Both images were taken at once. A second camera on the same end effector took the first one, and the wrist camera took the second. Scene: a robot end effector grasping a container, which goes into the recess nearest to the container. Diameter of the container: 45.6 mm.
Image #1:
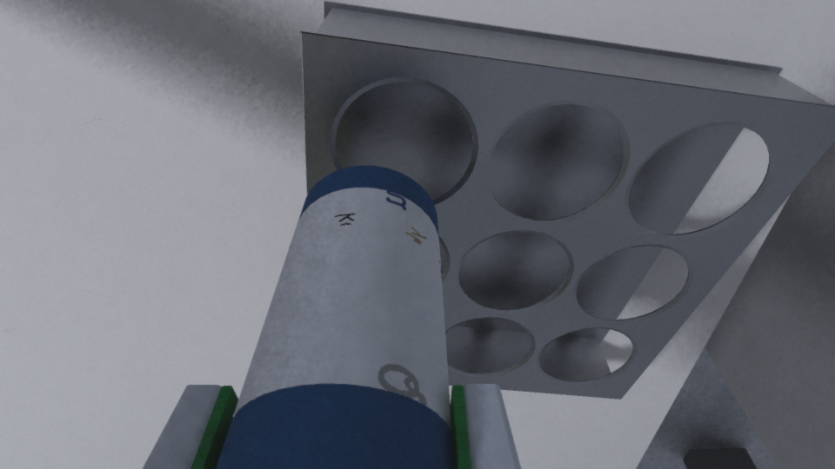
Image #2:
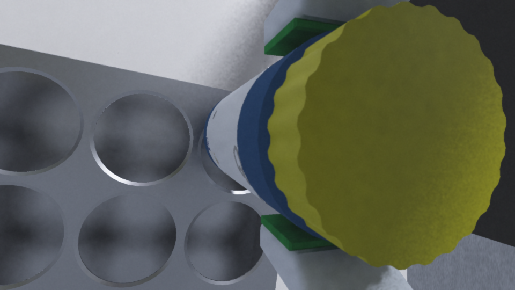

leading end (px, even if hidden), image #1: (371, 219)
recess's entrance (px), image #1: (404, 150)
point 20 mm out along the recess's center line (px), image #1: (402, 178)
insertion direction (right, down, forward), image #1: [0.01, -0.64, 0.77]
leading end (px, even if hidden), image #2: (245, 135)
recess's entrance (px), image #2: (241, 151)
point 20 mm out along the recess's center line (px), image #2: (249, 152)
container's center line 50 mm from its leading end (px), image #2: (281, 136)
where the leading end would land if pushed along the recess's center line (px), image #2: (231, 135)
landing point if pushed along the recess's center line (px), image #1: (378, 166)
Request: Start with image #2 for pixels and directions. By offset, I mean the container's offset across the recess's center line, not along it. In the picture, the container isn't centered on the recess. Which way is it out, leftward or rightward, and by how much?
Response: Leftward, 6.9 mm
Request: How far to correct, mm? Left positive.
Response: -6.9 mm
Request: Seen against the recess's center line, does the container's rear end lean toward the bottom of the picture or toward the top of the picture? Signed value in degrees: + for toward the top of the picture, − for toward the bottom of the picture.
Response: -1
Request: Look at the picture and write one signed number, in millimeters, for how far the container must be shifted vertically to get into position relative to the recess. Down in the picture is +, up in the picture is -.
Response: +10.5 mm
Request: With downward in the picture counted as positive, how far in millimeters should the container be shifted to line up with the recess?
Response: +10.5 mm
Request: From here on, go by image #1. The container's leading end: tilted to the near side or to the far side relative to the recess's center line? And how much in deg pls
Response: 0 degrees
